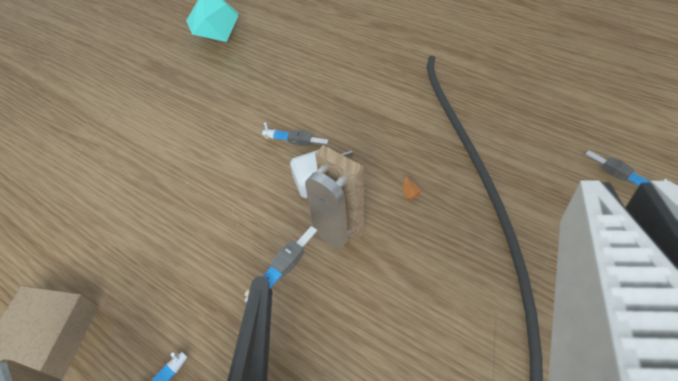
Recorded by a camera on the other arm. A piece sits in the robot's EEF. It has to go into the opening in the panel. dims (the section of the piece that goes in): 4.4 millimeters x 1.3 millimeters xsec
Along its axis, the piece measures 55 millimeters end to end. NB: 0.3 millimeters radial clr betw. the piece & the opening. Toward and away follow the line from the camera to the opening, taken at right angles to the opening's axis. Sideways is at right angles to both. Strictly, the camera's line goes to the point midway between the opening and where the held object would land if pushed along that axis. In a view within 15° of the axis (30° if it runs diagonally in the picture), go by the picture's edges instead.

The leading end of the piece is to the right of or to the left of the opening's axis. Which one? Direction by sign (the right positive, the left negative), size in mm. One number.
8
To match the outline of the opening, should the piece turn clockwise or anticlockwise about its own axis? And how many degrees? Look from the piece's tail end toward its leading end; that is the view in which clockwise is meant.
Hard to tell from this view: probably between 39.0 degrees clockwise and 23.0 degrees anticlockwise. A closer look or another angle would help.
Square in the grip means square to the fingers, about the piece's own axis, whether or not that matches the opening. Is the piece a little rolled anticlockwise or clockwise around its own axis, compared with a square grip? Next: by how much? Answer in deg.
Hard to tell from this view: somewhere between 45.0 degrees clockwise and 16.0 degrees anticlockwise. I'd look again from closer, or from another side.
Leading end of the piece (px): (314, 228)
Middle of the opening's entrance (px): (321, 199)
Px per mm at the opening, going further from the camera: 0.7
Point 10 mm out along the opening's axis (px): (311, 211)
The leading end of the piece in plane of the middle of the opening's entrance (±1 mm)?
No
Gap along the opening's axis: 16 mm
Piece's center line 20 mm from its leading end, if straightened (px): (292, 254)
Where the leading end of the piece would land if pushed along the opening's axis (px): (331, 209)
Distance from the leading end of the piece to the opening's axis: 8 mm
